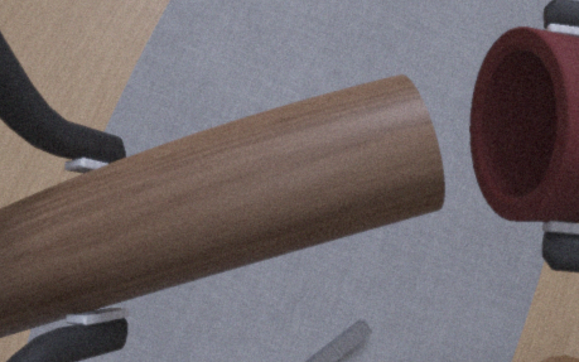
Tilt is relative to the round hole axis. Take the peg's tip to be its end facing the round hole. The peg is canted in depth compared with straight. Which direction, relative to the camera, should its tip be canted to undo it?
Away from the camera
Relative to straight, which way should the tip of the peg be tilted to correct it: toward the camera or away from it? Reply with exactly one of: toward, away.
away
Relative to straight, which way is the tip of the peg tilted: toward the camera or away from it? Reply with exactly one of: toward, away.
toward
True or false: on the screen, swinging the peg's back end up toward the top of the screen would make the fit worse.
False
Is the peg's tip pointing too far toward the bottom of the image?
No
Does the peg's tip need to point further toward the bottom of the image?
Yes
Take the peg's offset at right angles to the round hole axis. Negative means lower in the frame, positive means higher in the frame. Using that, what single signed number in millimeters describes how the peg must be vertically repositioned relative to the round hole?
+4.7 mm
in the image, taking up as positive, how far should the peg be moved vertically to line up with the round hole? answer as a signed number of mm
+4.7 mm
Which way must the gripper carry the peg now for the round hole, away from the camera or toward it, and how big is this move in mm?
Toward the camera, 7.3 mm.
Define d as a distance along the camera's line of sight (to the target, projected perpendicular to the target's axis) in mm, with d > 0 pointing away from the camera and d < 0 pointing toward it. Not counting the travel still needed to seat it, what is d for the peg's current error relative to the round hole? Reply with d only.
7.3
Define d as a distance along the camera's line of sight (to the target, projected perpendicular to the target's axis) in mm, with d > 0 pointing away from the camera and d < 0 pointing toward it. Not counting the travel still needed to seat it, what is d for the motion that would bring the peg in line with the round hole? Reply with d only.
-7.3
